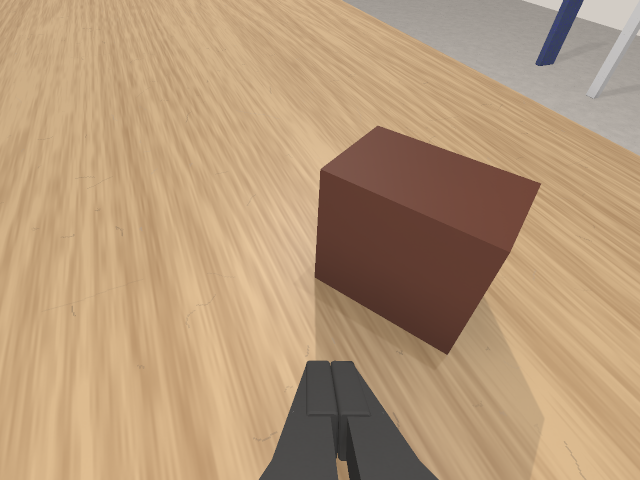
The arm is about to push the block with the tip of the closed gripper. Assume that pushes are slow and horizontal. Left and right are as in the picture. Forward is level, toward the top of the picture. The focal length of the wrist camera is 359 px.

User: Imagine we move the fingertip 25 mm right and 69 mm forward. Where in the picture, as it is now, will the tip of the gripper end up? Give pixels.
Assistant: (376, 248)

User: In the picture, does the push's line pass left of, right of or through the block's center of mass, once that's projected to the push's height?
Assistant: Left of it

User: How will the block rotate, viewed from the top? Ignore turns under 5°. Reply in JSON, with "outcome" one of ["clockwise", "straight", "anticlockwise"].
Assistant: {"outcome": "clockwise"}
